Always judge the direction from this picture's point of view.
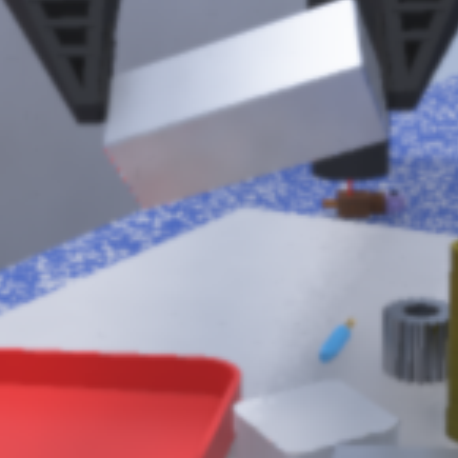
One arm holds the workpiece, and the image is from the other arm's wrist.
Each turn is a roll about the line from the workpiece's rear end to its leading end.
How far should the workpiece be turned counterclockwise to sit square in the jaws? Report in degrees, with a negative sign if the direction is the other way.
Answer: -19
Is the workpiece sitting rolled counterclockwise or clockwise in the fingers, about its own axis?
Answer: counterclockwise
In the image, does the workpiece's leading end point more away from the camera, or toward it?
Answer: toward
